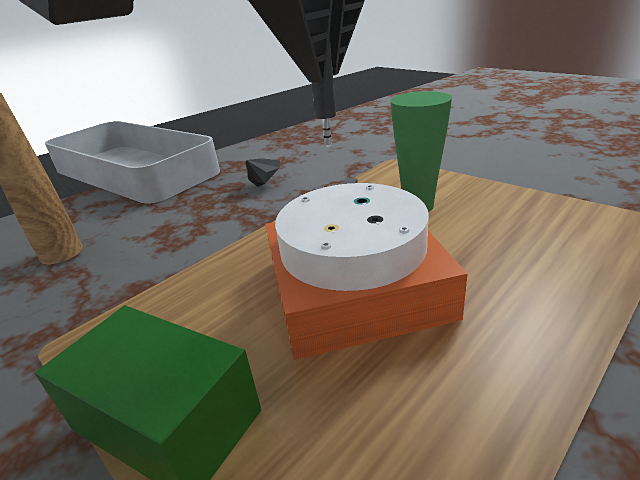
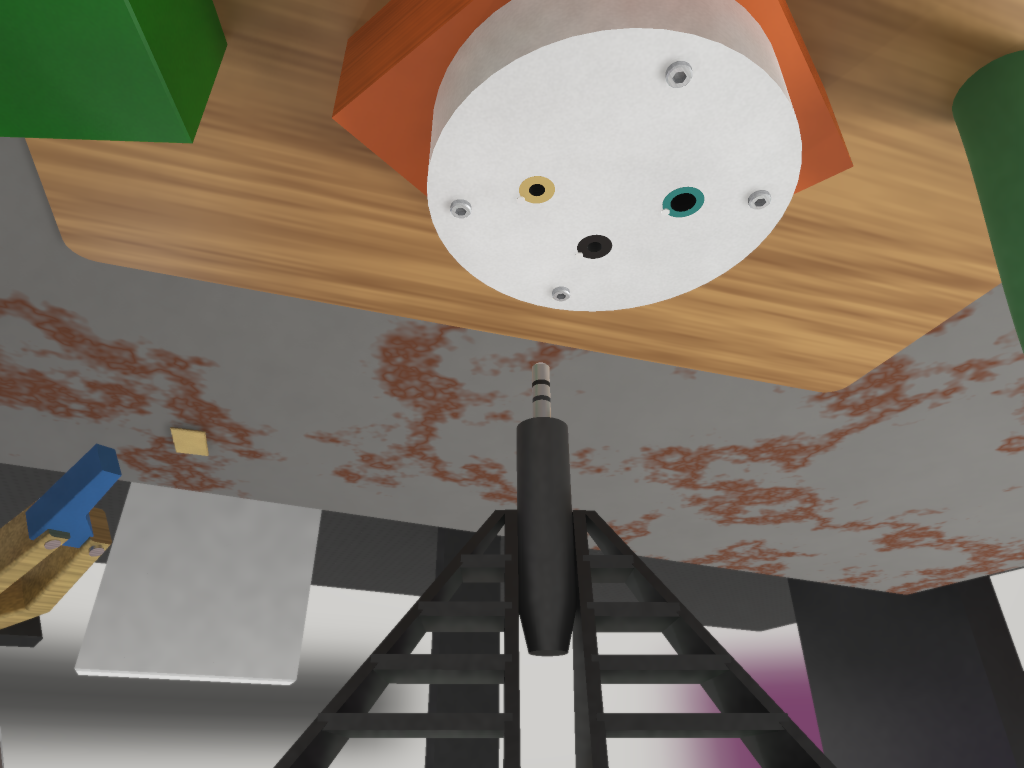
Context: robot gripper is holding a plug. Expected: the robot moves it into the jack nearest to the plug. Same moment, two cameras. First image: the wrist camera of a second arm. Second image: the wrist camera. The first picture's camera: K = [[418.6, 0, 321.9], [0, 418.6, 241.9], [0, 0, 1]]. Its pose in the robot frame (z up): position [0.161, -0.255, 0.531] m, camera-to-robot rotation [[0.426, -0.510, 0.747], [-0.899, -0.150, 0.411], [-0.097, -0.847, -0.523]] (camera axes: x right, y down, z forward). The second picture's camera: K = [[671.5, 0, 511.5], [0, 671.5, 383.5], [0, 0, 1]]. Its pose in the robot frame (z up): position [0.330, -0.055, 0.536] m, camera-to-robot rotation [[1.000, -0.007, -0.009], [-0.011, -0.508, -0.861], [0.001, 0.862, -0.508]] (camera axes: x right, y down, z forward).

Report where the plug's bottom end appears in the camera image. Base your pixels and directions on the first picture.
(328, 145)

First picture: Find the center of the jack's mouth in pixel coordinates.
(331, 228)

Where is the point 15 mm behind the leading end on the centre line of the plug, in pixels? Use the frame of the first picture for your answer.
(325, 113)

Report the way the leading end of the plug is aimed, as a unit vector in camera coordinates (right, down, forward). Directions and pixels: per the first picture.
[0.10, 0.85, 0.52]

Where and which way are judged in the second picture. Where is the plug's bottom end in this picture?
(540, 365)

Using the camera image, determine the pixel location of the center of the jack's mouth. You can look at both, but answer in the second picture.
(536, 189)

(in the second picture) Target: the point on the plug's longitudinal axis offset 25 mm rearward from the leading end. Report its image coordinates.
(543, 483)

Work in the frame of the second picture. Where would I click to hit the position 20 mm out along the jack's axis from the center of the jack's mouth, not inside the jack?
(538, 256)

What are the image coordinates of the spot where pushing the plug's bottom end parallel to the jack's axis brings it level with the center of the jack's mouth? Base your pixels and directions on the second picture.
(535, 199)

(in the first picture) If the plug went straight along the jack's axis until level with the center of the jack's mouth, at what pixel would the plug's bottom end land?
(336, 229)

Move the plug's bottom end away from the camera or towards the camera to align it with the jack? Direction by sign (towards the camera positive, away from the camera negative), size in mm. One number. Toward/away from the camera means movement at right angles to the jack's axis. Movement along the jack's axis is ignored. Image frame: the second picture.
2.8

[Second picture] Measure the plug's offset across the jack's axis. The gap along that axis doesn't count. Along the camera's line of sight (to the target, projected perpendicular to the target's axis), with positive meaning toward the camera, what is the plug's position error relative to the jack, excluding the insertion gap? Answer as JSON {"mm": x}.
{"mm": -2.8}

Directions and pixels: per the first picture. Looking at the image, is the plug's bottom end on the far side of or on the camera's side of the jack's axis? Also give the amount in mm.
1.4 mm to the camera's side
